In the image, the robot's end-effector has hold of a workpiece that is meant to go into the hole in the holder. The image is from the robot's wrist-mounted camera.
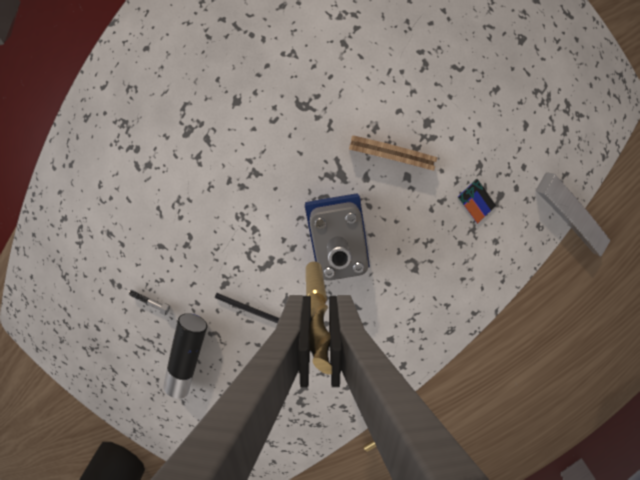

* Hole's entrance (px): (339, 258)
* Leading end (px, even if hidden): (313, 268)
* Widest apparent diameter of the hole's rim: 17 px
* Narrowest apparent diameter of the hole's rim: 16 px
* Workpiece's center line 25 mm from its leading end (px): (316, 294)
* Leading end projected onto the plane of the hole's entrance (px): (314, 257)
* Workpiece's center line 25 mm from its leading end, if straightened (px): (312, 294)

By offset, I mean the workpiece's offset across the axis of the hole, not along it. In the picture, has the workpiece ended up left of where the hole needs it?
Yes

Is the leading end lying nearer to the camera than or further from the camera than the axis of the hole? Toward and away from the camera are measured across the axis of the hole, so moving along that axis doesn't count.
Nearer

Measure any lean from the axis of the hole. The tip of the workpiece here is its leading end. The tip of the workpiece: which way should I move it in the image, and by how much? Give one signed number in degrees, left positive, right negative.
-3°

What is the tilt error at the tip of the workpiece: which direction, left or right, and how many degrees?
Left, 3°

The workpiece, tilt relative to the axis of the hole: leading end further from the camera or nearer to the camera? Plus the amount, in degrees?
0°
